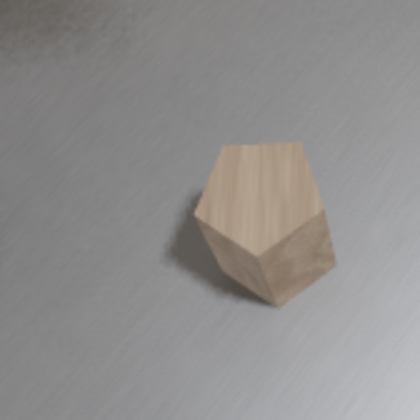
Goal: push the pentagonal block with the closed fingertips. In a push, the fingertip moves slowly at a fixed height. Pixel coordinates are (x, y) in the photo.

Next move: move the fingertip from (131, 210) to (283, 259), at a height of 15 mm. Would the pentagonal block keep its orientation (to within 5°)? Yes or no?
No
